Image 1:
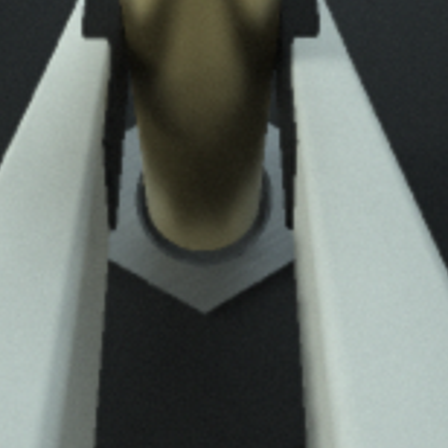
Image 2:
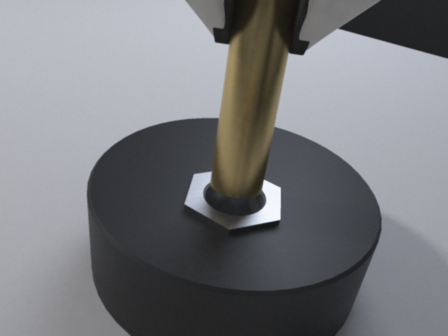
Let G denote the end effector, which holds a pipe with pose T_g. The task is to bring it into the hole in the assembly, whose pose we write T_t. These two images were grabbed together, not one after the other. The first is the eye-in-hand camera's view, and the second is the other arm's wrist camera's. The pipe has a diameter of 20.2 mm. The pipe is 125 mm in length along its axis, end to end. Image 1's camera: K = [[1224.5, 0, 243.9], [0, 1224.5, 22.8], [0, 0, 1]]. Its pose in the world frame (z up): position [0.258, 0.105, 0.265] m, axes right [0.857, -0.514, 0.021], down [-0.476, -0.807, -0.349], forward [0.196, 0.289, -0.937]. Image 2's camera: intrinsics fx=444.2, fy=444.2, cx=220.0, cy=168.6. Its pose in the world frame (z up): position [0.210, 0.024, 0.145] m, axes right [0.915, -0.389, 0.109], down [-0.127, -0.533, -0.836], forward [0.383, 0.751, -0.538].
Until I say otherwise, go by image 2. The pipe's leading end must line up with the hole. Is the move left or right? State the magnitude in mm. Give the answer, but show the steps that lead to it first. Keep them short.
Tip at (236, 185), hole at (234, 195)
Gap along the axis ≈ 5.6 mm
Pushed straight in, it lands at (234, 197)
Its miss has a component of 0.2 px left
Scale that way ≈ 2.55 px/mm
Offset = 0.2 / 2.55 = 0.1 mm
Answer: Right, 0.1 mm
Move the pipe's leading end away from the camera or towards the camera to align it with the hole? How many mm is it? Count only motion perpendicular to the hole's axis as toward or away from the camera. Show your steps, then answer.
Image 2: tip at (236, 185), hole at (234, 195)
Image 1: tip at (203, 196), hole at (204, 197)
Let g be the gap along the axis, d the offset away from image 2's camera, and s the offset to the right in image 2
s ≈ -0.1 mm
In image 2 it looks 3.9 mm out along the axis: 0.81 g + 0.58 d = 3.9
In image 1 it looks 0.2 mm out along the axis: 0.21 g + 0.98 d - 0.04 s = 0.2
Solving: g = 5.5 mm, d = -1.0 mm
Answer: Away, 1.0 mm
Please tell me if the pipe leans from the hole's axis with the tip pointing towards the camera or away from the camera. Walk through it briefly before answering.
If it were straight, the pipe would be seen about 56° from end-on
It's seen about 63° from end-on
Its top leans 63 - 56 = 7° away from the camera, so its tip points towards the camera
Answer: Towards
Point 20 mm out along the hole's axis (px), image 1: (202, 171)
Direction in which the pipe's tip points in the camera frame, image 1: [-0.03, 0.47, 0.88]
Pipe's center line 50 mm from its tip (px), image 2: (257, 54)
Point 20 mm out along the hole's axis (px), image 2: (241, 151)
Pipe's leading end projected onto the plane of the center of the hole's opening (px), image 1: (203, 202)
